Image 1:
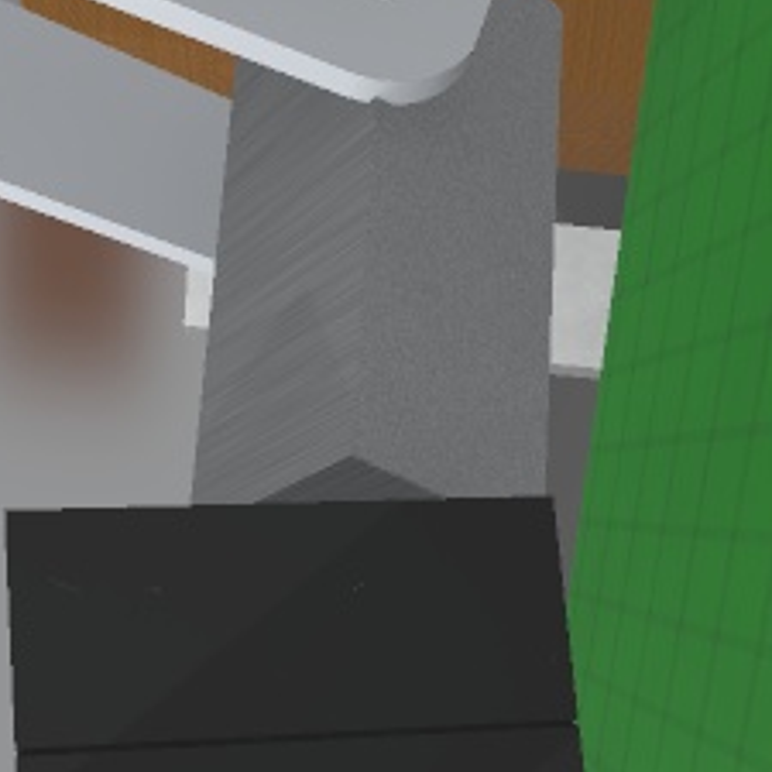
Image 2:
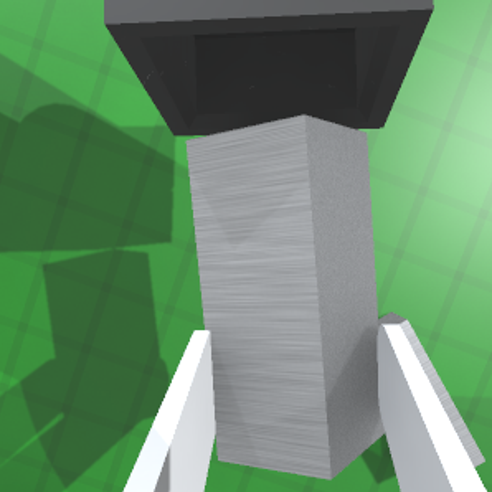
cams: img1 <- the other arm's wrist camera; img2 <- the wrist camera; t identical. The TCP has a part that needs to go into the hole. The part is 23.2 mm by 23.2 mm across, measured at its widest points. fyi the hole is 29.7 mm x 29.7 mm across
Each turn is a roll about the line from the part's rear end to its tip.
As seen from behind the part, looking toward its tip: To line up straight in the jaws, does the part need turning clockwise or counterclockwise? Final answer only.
Clockwise
